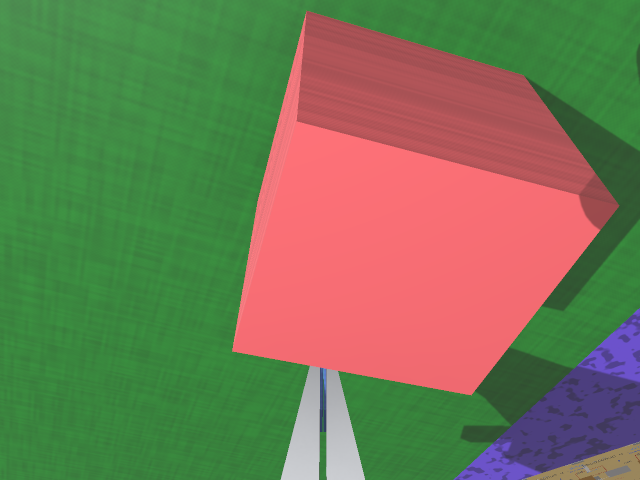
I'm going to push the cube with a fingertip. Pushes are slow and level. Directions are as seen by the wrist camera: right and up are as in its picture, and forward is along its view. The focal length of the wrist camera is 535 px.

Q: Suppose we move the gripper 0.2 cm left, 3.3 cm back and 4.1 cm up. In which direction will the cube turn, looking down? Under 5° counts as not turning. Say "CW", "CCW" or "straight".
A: CW

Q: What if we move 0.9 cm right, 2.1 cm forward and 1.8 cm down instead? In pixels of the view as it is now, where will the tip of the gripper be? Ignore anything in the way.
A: (351, 409)

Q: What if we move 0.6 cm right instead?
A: (345, 367)

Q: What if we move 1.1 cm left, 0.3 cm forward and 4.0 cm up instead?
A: (282, 219)

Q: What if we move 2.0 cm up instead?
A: (323, 292)
